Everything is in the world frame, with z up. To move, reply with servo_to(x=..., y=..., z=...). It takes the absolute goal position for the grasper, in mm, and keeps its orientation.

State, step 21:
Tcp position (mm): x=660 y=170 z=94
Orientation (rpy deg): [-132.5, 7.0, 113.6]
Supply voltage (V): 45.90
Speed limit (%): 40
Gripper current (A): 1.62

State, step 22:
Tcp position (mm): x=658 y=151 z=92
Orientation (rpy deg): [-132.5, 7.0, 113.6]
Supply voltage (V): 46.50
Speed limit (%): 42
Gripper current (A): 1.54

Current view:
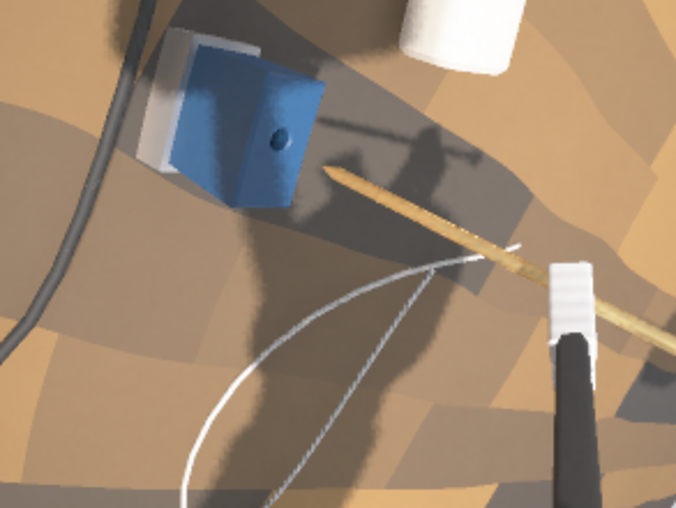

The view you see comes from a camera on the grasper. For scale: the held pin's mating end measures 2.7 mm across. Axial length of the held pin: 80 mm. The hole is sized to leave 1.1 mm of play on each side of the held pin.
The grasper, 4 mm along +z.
servo_to(x=658, y=151, z=96)
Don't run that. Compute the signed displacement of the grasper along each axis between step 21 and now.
x=-2 y=-19 z=-2
